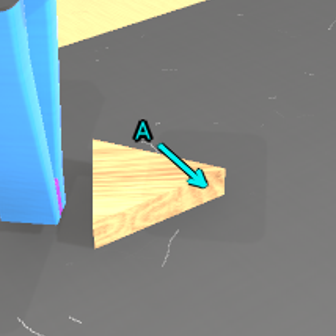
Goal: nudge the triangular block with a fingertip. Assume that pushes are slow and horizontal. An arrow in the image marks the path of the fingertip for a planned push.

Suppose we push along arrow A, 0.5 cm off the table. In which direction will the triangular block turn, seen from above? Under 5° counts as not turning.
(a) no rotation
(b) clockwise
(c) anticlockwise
b
